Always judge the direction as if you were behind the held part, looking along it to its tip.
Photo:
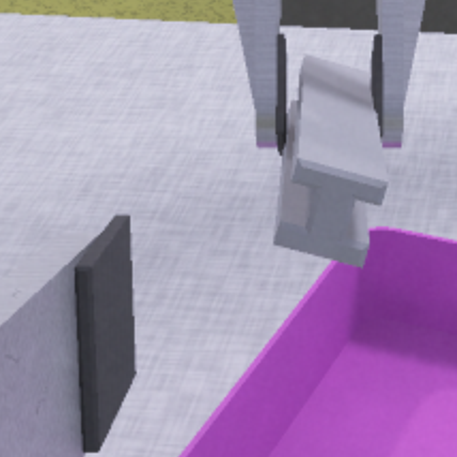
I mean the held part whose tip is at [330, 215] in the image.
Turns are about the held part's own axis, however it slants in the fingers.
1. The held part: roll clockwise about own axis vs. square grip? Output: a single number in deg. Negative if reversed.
-16
